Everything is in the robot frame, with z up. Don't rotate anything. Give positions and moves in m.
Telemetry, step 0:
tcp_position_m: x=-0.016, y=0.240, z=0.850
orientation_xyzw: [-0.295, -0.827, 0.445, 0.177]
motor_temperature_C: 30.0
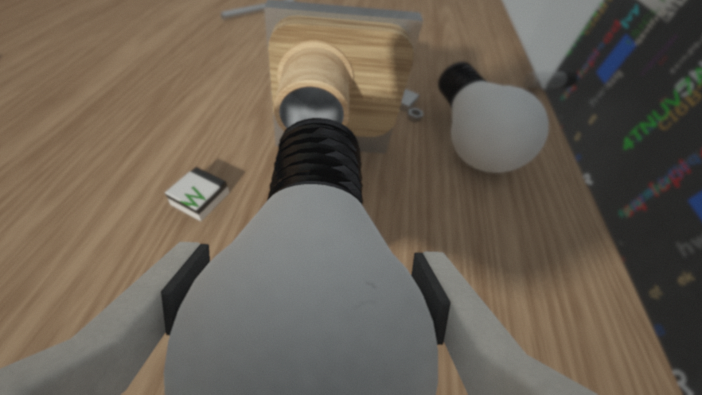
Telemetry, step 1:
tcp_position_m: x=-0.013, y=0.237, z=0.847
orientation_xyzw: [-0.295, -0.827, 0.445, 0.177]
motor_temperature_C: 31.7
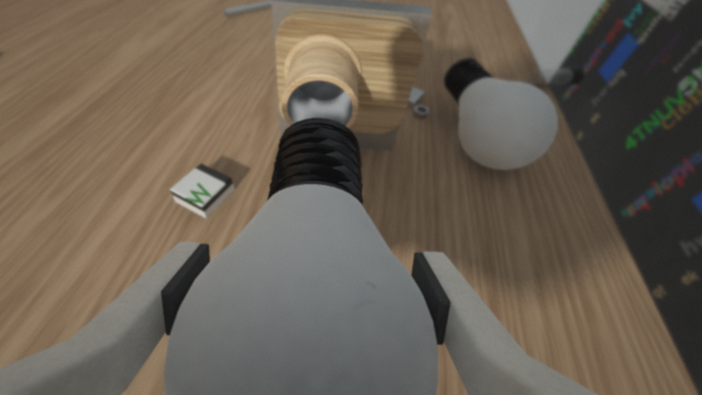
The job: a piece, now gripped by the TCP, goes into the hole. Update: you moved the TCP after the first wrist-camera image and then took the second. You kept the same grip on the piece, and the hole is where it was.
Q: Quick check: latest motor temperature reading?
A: 31.7 C
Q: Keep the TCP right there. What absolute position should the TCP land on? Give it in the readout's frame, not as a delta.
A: x=-0.013, y=0.237, z=0.847
